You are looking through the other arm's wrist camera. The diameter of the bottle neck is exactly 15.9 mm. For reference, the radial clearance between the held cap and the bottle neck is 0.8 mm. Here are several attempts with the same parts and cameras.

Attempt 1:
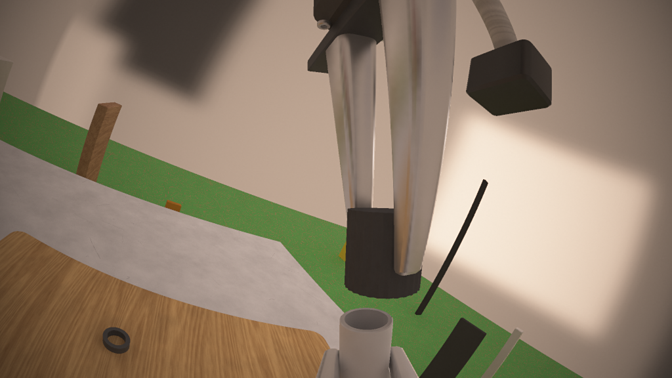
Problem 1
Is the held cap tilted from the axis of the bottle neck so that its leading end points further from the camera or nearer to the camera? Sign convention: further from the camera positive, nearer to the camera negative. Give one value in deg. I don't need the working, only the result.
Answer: -2.8

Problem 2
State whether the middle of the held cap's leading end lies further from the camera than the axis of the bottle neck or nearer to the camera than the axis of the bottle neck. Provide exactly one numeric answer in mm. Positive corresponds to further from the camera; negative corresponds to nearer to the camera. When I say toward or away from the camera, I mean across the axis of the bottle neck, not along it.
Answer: 2.2

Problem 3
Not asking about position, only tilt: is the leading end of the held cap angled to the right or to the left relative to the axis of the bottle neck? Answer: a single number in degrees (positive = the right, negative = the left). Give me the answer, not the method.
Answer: -1.7
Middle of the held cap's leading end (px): (382, 285)

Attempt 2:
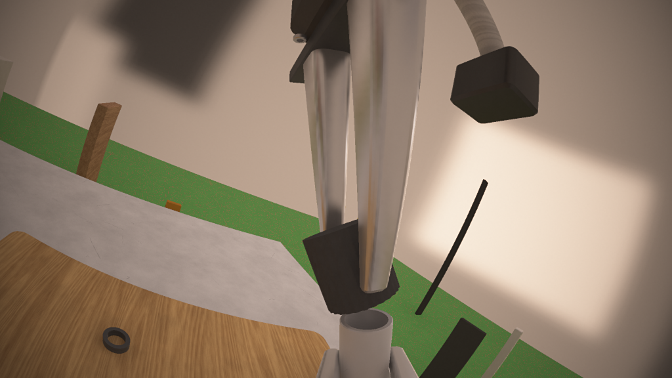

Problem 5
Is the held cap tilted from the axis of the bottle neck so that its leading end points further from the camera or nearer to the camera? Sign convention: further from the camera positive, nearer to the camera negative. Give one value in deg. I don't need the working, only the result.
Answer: -4.3

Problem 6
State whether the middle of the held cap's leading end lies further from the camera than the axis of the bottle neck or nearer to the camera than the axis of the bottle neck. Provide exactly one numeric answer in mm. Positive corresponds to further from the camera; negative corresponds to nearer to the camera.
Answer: 1.7

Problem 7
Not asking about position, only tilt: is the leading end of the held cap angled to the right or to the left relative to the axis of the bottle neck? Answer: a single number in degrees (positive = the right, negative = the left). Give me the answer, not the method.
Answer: 20.1
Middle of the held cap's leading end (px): (363, 296)

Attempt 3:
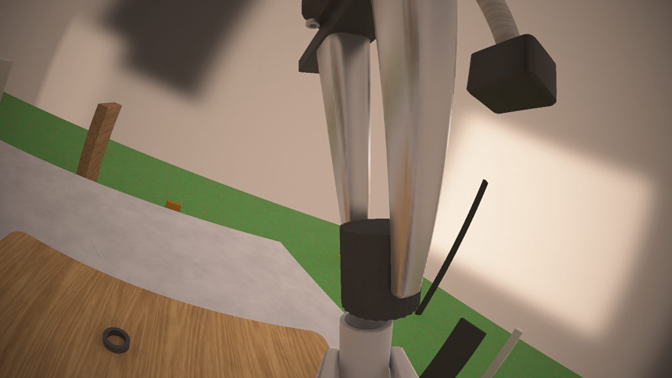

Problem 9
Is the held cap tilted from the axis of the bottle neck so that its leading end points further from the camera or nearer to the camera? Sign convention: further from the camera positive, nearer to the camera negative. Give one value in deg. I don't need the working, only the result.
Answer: 1.6

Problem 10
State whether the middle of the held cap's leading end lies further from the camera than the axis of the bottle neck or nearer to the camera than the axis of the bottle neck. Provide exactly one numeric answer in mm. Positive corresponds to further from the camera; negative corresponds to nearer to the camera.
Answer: -2.0

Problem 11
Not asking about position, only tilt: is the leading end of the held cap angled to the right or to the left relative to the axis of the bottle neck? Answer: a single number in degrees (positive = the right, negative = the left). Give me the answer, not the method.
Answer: 1.2
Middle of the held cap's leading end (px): (380, 301)

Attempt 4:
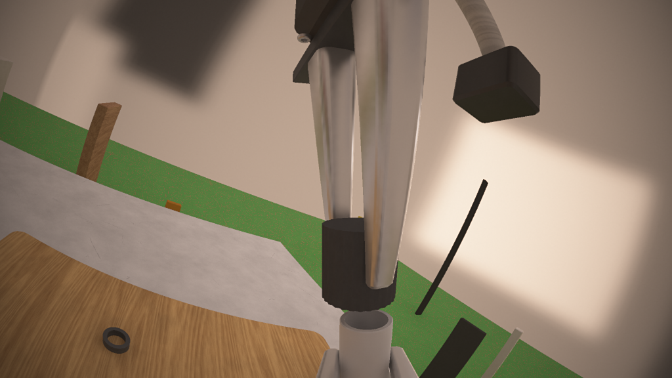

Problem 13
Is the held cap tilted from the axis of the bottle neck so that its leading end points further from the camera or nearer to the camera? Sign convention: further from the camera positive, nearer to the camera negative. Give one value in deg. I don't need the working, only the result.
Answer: 1.6

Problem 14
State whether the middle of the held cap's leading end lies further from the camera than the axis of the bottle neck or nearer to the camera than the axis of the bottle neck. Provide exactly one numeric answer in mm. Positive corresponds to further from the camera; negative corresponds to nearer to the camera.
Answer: 3.9

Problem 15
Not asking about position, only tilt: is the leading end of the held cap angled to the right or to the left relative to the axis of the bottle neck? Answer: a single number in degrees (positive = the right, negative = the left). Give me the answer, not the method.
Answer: -0.9
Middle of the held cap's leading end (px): (358, 294)

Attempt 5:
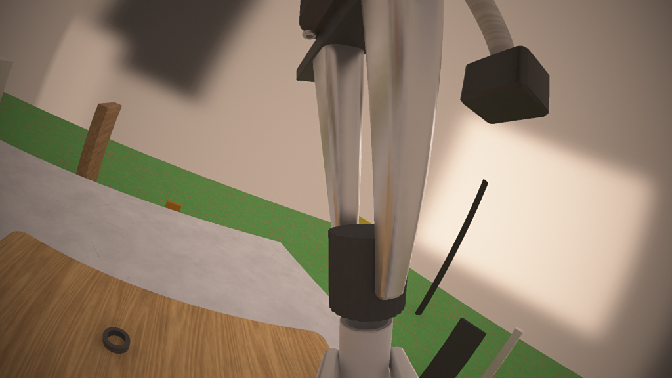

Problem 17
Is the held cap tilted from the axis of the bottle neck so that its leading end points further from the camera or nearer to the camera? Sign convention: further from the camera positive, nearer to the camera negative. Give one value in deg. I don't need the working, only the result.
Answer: 0.0

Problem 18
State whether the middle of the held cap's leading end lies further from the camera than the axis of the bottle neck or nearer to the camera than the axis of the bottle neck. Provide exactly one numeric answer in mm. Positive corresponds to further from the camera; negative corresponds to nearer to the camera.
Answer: 0.0

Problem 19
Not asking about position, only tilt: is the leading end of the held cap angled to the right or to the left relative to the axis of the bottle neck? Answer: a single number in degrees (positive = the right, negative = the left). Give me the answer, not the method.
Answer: 0.0
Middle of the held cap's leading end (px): (367, 303)

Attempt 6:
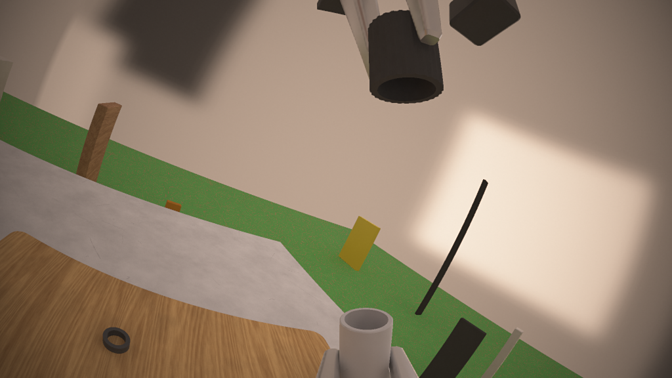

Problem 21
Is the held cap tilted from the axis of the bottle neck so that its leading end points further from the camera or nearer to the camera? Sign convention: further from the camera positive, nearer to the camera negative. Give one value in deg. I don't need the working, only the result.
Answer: -6.0

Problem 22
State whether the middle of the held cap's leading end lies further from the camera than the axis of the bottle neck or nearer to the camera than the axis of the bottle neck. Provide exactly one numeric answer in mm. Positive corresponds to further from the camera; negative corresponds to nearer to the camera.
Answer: 5.6

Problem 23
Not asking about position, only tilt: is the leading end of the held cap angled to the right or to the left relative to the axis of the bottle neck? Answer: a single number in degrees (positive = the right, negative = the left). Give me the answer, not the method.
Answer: 0.1
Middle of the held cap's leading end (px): (406, 90)

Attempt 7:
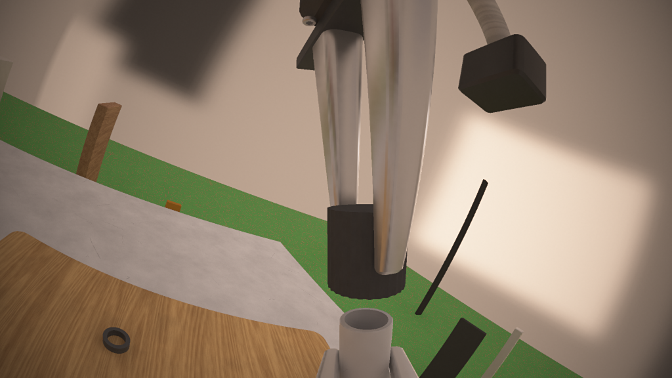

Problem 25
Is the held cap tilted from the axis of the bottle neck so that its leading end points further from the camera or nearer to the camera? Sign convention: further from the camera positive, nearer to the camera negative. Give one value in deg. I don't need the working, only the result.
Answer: 0.0

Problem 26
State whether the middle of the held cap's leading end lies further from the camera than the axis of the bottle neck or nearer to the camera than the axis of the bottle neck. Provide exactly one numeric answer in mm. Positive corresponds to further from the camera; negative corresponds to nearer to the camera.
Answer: 0.6

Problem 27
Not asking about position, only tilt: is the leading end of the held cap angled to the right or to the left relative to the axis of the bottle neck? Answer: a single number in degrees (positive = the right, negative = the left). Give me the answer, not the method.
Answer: 0.0
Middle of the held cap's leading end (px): (366, 284)

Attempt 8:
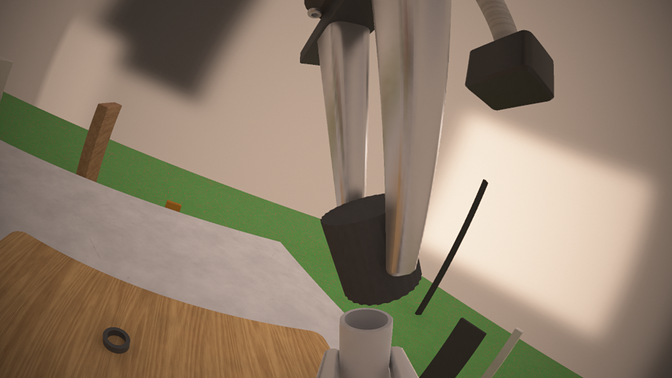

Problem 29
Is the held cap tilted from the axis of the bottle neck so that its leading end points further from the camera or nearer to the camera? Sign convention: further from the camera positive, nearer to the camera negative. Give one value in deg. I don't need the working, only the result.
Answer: 10.3

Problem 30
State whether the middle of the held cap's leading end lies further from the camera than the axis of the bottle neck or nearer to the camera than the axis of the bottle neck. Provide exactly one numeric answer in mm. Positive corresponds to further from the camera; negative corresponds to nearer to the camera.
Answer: -1.4

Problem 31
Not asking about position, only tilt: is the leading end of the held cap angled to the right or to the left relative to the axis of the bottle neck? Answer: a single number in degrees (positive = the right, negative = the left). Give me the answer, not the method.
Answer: 15.2
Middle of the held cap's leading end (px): (382, 281)
